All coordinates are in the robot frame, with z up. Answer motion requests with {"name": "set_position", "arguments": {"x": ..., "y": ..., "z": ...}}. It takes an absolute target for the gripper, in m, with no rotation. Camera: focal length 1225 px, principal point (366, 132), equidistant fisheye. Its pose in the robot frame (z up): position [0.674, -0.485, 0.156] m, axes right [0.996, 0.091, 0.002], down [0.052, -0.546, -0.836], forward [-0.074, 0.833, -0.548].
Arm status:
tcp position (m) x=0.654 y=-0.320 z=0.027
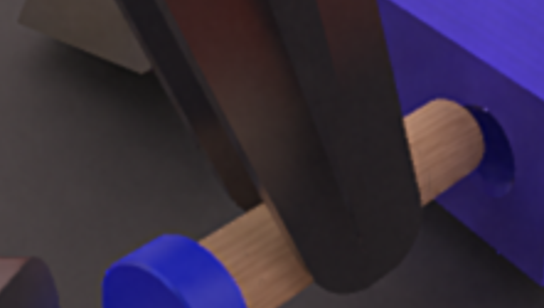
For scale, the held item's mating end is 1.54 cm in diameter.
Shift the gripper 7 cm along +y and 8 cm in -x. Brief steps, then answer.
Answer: Now at x=0.654 y=-0.320 z=0.027
Move by x=-0.080 y=0.070 z=0.000
x: 0.654 - 0.080 = 0.574
y: -0.320 + 0.070 = -0.250
z: 0.027 + 0.000 = 0.027
=> {"name": "set_position", "arguments": {"x": 0.574, "y": -0.250, "z": 0.027}}
